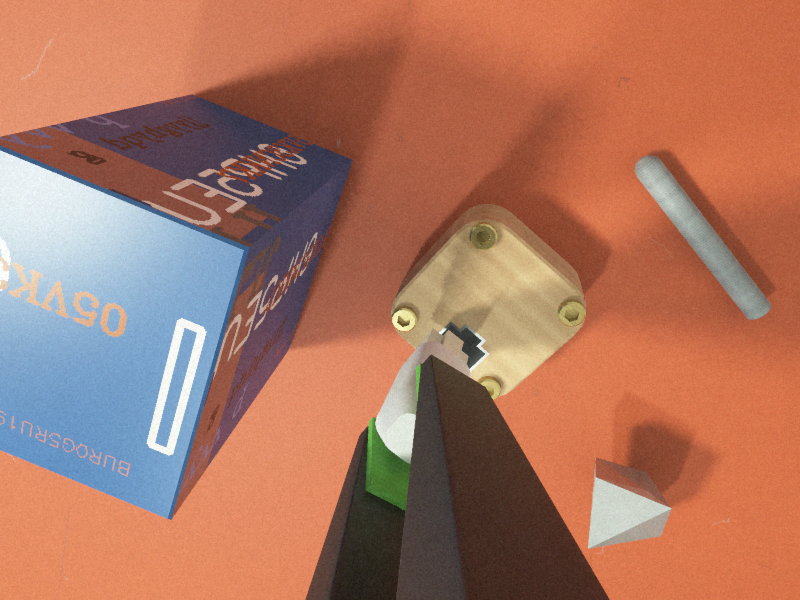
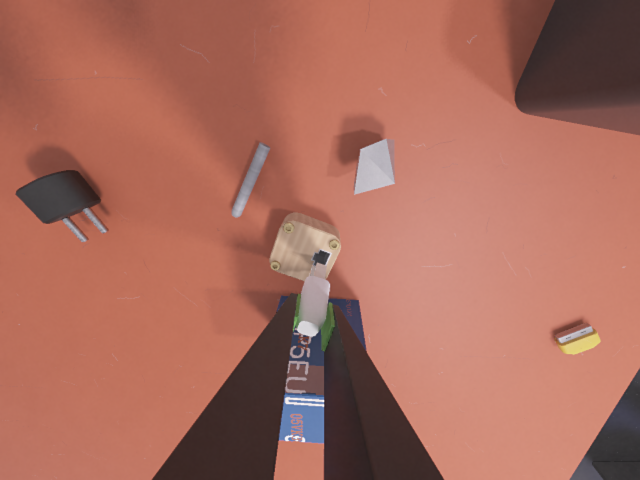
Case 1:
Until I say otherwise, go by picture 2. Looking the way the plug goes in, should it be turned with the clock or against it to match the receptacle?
With it

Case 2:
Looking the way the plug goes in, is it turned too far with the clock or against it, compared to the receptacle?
Against it

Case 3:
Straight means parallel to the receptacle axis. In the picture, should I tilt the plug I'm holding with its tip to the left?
Yes

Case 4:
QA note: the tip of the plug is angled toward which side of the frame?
Right

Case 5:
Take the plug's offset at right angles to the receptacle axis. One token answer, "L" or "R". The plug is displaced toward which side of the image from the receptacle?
L

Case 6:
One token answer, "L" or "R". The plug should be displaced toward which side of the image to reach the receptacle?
R

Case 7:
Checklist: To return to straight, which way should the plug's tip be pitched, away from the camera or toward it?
The tip should be pitched 3.8° away from the camera.

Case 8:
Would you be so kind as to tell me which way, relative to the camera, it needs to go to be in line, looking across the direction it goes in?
Toward the camera
